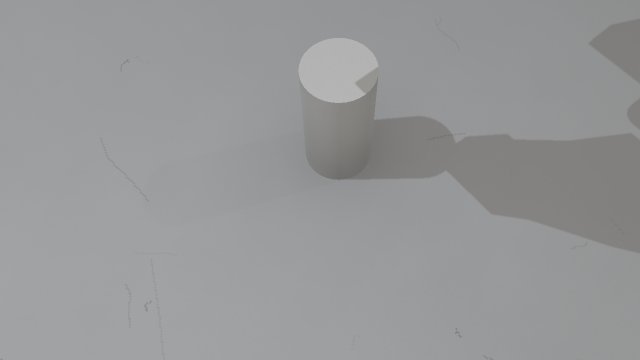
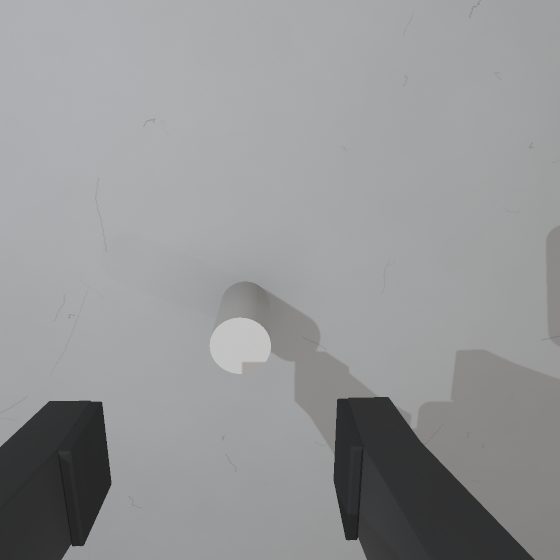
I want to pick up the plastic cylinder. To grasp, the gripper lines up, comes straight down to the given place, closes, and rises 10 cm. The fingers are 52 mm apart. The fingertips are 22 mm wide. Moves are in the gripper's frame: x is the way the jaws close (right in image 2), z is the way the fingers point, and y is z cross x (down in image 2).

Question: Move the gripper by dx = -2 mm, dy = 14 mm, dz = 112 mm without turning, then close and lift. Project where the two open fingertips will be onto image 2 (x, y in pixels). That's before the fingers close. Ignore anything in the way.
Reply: (183, 320) and (294, 320)

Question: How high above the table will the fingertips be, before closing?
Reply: 15 mm

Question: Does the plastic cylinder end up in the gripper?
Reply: Yes.

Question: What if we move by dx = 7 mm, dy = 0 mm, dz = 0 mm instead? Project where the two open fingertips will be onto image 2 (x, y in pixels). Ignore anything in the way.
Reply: (139, 442) and (365, 439)

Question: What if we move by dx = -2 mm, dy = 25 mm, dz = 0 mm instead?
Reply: (111, 532) and (324, 527)
